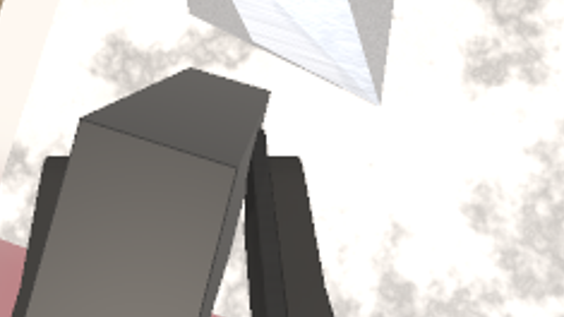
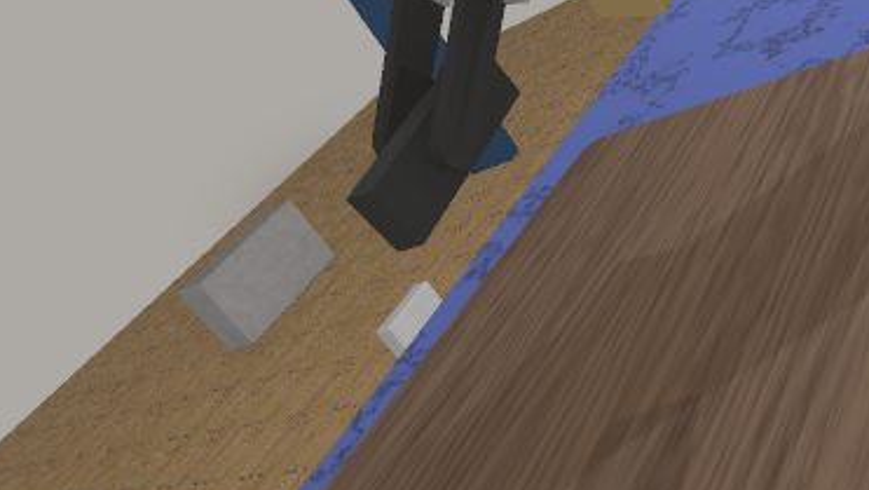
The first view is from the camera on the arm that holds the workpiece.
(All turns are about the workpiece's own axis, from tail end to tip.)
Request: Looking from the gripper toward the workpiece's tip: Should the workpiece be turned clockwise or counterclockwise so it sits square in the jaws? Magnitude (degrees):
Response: Counterclockwise, 16°

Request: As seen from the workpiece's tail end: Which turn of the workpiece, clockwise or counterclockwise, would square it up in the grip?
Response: Counterclockwise
